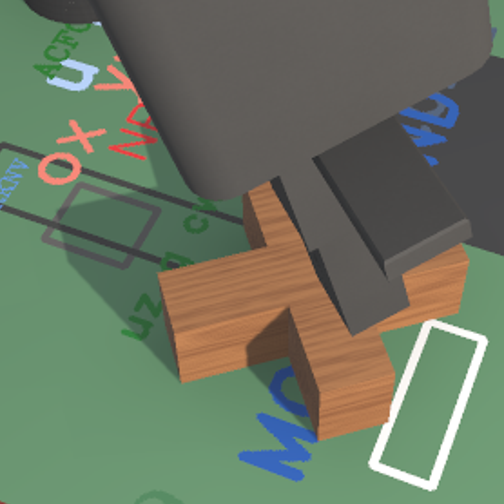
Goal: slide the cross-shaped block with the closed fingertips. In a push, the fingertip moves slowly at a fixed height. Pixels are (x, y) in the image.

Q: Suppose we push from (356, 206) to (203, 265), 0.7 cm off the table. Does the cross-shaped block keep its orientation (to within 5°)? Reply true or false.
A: false
